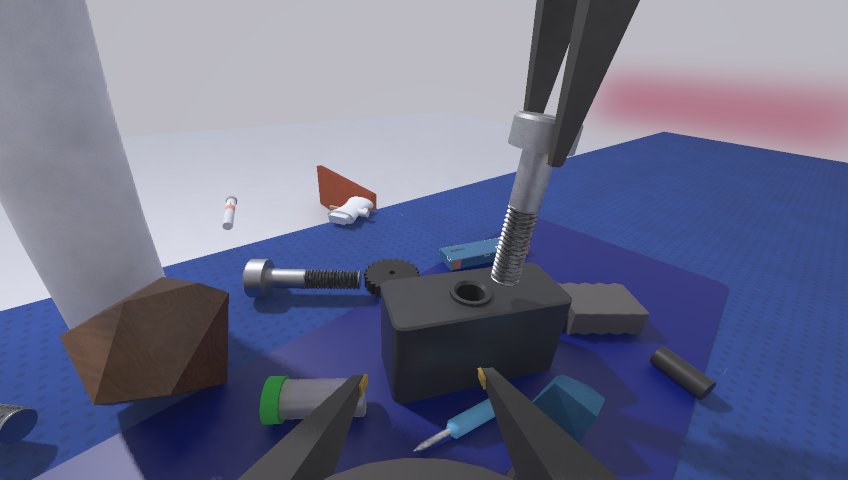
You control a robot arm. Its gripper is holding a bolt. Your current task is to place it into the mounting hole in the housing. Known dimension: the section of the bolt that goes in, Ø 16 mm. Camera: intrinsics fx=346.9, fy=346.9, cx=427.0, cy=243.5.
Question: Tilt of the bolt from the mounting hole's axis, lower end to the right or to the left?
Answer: Left
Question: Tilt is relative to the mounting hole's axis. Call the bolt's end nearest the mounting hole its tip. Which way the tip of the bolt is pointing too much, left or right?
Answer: It points too much to the left.
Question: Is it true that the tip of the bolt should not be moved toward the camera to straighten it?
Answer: Yes
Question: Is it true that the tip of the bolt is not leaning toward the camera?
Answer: No
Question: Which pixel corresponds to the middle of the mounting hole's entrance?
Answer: [471, 290]
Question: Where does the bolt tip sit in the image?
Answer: [504, 278]
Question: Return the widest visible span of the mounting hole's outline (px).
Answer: 29
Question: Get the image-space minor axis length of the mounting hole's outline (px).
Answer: 17
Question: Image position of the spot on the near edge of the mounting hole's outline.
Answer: [469, 298]
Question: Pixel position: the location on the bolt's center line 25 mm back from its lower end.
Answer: [515, 238]
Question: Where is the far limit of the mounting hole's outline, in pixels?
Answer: [472, 282]
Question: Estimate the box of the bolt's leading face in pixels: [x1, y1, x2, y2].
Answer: [491, 272, 517, 286]
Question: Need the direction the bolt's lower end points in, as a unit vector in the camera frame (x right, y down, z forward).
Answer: [-0.14, 0.89, 0.44]
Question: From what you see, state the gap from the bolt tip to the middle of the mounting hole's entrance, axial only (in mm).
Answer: 11.8
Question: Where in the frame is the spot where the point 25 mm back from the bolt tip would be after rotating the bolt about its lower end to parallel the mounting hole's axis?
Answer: [511, 239]
